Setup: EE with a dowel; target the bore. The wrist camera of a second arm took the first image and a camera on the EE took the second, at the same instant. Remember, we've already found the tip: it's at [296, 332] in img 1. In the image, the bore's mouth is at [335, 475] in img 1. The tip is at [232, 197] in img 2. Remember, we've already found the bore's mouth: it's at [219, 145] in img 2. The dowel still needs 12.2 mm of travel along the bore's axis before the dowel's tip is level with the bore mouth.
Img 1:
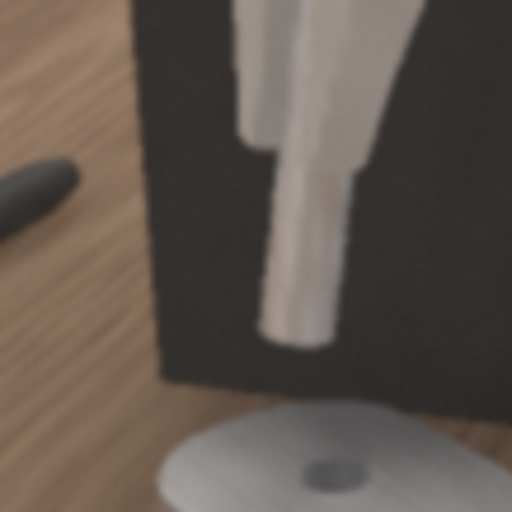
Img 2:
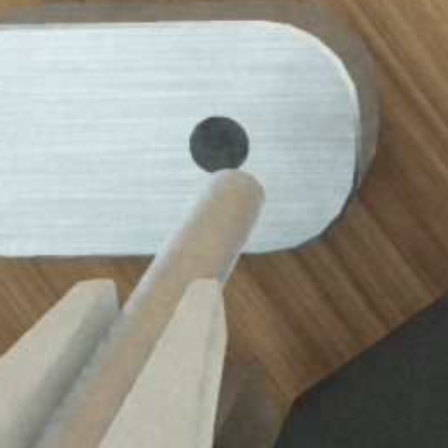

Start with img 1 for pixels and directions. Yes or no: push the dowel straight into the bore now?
No. Swing the dowel's tail end 9° left and 5° toward the camera, pivoting on its tip. Shift the dowel 2.9 mm right and 5.3 mm toward the camera. Then guide it straight in.
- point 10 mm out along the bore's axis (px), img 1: [330, 377]
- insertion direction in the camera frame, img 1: [0.07, 0.89, 0.46]
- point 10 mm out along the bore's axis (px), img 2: [182, 184]
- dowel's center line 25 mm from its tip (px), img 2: [112, 404]
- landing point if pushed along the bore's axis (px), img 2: [271, 148]
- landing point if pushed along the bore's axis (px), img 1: [302, 450]
